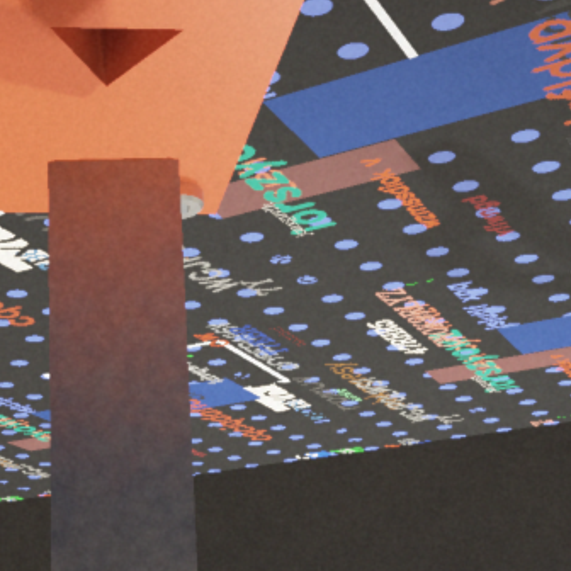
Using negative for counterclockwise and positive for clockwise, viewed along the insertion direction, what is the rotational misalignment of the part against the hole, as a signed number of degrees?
-4°
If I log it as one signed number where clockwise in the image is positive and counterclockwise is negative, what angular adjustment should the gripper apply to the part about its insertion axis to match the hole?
4°
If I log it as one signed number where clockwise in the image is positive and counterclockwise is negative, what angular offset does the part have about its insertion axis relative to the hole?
-4°
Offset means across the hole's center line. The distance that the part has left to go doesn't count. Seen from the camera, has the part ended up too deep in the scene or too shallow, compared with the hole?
Too deep
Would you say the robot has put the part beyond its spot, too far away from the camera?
Yes
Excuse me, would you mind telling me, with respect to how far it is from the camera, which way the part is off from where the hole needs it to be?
Too far from the camera
